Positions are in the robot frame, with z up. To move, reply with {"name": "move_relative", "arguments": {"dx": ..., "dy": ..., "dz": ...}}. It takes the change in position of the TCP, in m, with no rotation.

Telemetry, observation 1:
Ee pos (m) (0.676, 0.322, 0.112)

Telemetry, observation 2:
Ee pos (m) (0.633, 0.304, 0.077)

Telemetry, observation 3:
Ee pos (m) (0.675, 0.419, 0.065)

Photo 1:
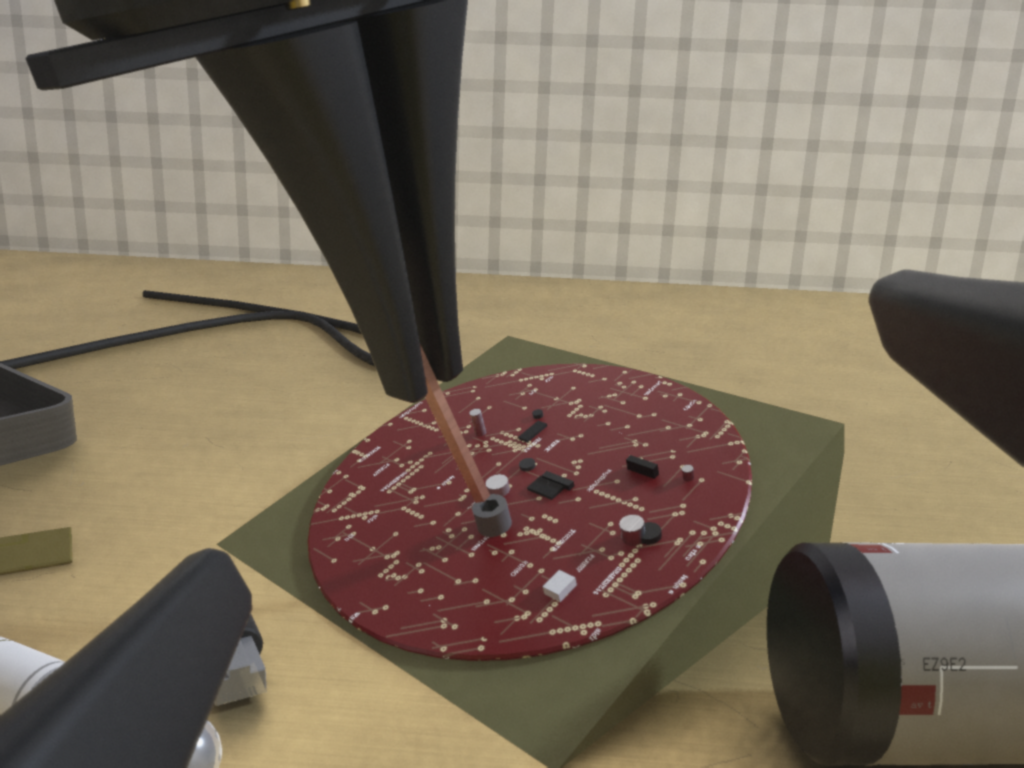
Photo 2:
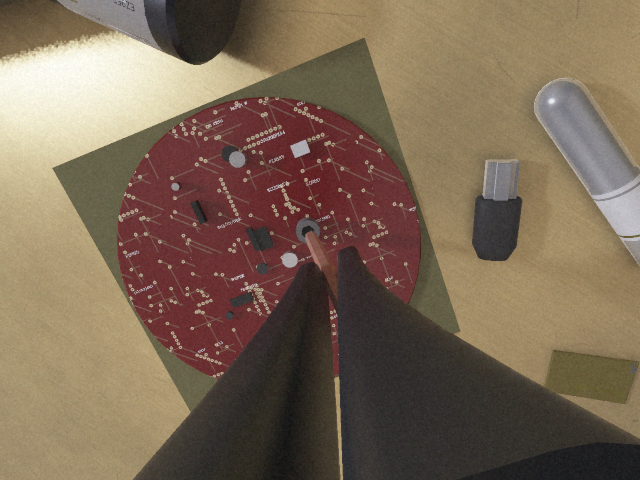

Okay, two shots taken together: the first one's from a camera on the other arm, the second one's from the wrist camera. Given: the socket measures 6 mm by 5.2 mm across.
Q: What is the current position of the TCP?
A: (0.675, 0.419, 0.065)
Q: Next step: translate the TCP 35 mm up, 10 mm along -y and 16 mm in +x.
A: {"name": "move_relative", "arguments": {"dx": 0.016, "dy": -0.010, "dz": 0.035}}
